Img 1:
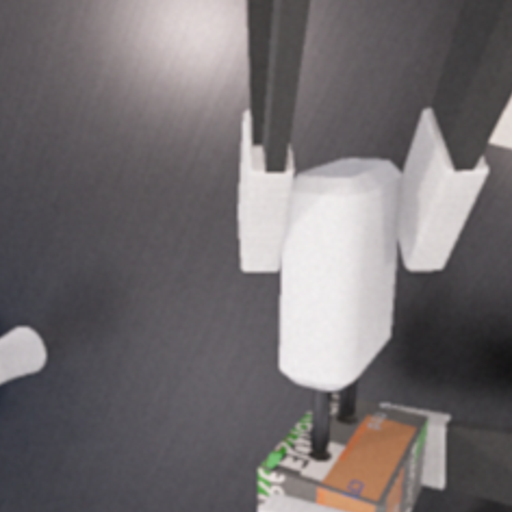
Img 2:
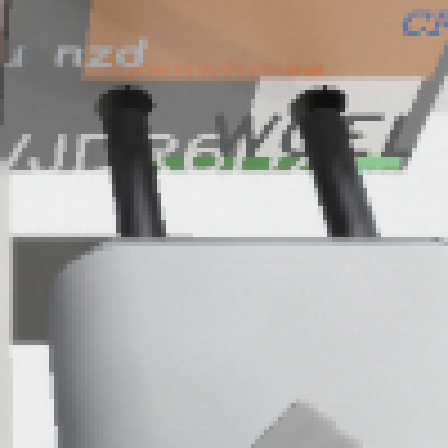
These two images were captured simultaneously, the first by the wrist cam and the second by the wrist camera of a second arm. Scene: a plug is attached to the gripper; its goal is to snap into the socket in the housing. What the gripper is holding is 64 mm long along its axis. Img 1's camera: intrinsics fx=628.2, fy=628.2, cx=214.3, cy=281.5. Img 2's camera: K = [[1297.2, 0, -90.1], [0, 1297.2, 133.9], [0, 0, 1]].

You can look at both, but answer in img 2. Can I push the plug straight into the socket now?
Yes. It's lined up and straight, so guide it straight in.
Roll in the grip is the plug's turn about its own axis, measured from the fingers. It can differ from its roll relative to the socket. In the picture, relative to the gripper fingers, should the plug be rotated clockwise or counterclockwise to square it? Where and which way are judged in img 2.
It should be rotated counterclockwise.
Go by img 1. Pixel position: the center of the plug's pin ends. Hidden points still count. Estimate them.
x=333, y=430
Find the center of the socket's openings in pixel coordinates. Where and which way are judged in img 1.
x=334, y=436
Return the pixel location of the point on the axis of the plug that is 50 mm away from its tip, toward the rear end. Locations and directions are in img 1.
x=344, y=231
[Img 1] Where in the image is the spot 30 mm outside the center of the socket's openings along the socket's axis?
x=341, y=322
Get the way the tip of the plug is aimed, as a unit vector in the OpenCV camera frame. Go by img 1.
[0.01, 0.95, 0.31]
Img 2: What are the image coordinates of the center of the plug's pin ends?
x=222, y=119
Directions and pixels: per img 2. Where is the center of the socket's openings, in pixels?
x=221, y=106
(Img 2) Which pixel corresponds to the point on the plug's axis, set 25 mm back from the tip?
x=270, y=337
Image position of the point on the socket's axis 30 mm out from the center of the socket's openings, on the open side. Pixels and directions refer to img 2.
x=279, y=370
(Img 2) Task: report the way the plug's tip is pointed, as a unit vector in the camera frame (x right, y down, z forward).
[0.00, -0.74, 0.67]
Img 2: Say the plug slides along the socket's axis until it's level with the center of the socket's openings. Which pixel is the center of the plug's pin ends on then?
x=220, y=108
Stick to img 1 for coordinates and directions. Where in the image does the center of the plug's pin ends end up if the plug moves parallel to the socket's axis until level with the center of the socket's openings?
x=333, y=435
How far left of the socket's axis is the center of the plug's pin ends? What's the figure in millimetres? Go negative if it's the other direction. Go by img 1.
0.2
